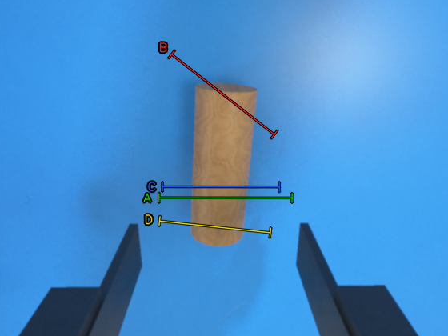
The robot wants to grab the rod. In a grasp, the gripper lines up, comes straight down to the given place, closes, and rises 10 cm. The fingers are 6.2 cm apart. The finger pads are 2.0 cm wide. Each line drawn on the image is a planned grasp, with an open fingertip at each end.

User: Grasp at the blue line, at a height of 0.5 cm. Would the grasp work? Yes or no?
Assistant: Yes
